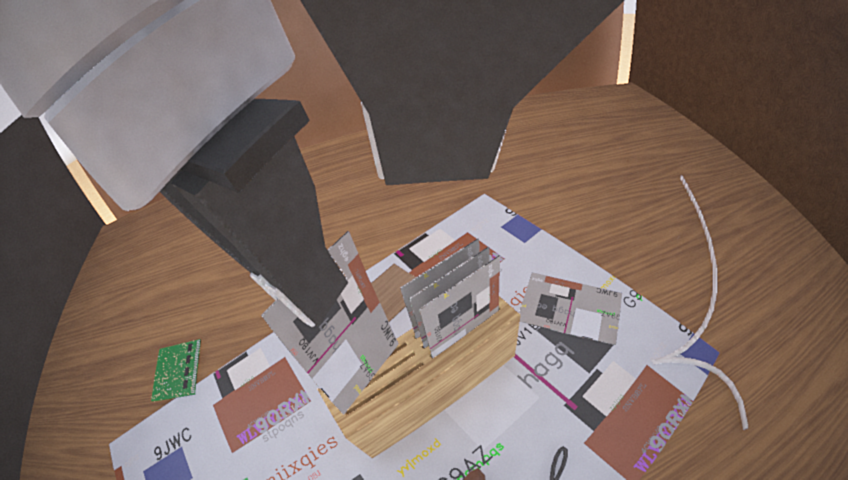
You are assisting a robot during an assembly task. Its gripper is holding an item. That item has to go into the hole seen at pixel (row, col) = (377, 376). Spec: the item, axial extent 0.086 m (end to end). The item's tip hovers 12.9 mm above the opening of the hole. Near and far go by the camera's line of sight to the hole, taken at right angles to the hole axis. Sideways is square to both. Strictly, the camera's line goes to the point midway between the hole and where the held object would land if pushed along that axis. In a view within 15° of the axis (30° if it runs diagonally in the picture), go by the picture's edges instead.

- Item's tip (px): x=371, y=378
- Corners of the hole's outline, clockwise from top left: x=337, y=400, x=413, y=351, x=415, y=354, x=339, y=403
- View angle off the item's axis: 36.3 degrees
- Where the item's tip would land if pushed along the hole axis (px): x=377, y=386
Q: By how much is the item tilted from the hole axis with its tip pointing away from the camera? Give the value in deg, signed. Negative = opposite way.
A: -8.0
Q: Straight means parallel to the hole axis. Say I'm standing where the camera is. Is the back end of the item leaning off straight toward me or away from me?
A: Away
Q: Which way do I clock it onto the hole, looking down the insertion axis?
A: Clockwise
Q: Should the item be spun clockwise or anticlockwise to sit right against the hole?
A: clockwise
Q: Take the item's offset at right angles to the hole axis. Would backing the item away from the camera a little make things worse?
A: No
